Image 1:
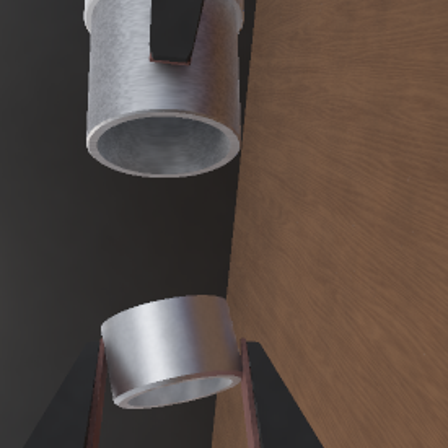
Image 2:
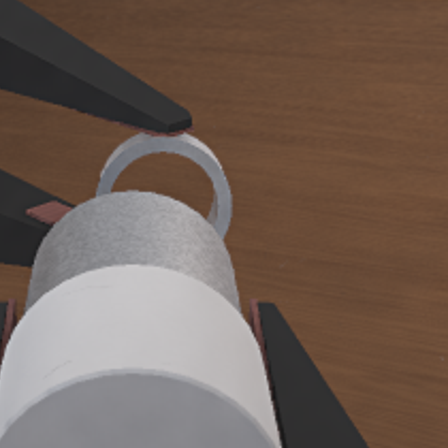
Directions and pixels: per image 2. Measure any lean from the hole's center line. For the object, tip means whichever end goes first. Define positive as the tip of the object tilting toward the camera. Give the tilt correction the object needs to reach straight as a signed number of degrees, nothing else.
-12
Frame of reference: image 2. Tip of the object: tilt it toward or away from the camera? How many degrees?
Away, 12°
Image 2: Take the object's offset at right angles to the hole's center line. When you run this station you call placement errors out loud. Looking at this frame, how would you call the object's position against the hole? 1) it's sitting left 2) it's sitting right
2
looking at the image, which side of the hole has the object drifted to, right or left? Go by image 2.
right
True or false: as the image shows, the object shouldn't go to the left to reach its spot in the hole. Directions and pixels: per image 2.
False
